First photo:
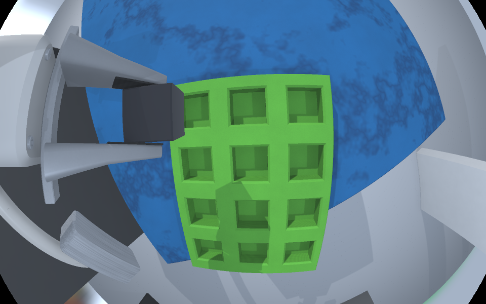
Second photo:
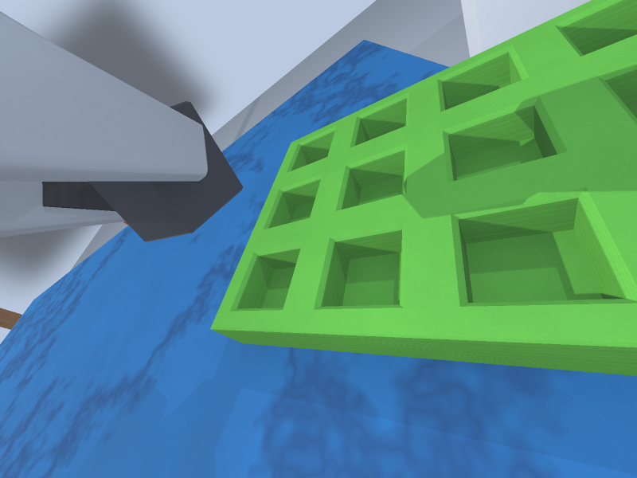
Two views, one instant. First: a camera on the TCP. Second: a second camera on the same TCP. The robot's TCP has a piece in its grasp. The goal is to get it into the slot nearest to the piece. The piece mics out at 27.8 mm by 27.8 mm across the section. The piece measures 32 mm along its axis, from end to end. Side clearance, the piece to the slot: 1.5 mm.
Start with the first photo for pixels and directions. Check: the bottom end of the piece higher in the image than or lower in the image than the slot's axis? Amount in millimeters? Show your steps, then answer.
Leading end at x=164, y=115, slot at x=192, y=110
Gap along the axis ≈ 46.0 mm
Pushed straight in, it lands at x=192, y=118
Its miss has a component of 7.6 px down in the image
Scale that way ≈ 1.1 px/mm
Offset = 7.6 / 1.1 = 6.9 mm
=> 6.9 mm lower
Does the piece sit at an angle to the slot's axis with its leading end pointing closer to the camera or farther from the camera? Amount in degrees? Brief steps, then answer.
Leading end at x=164, y=115
30 mm back along its center line: x=146, y=113
If it were straight, that would be at x=133, y=112
The difference has a component of 11.9 px closer to the camera
At about 1.39 px/mm, that's 11.9 / 1.39 = 8.6 mm
Its tail end leans asin(8.6 / 30) = 17° that way, so its leading end points farther from the camera
=> 17 deg farther
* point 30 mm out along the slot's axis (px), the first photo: x=175, y=107
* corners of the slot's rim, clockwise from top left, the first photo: x=177, y=96, x=207, y=92, x=208, y=126, x=178, y=128
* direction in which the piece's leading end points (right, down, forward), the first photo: [-0.16, -0.18, 0.97]
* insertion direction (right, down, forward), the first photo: [0.13, -0.14, 0.98]
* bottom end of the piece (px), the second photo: x=196, y=215
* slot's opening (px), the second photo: x=266, y=276
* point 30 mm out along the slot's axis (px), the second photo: x=218, y=242
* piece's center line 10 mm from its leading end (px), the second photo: x=178, y=191
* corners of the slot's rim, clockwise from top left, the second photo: x=255, y=254, x=298, y=246, x=280, y=305, x=233, y=307
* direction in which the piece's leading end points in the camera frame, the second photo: [0.40, 0.78, 0.48]
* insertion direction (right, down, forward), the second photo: [0.53, 0.57, 0.63]
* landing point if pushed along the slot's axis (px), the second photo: x=276, y=276
